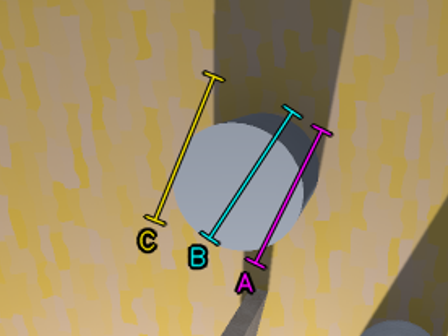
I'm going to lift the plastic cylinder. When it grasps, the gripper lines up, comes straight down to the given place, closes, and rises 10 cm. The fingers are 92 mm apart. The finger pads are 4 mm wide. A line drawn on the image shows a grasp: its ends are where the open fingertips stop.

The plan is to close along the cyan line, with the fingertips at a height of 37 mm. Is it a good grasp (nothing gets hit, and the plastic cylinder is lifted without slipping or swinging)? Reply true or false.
true
